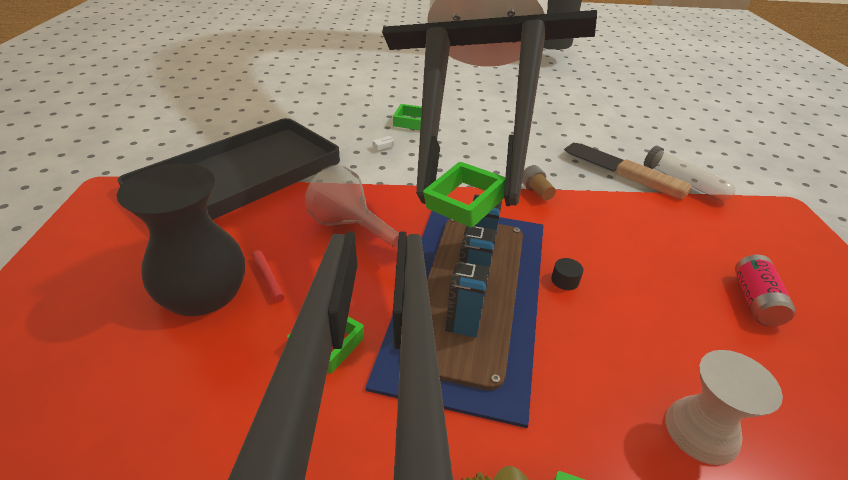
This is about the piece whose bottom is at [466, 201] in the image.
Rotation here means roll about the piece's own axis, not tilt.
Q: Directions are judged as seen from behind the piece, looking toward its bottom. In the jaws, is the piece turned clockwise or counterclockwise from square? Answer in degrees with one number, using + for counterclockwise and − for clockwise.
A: -29
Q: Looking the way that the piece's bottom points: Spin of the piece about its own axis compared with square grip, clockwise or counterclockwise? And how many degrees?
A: Clockwise, 29 deg
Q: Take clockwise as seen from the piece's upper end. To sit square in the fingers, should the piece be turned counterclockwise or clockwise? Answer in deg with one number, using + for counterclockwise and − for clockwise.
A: 29
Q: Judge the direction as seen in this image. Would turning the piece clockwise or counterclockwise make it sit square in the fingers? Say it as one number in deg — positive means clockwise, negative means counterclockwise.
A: -29
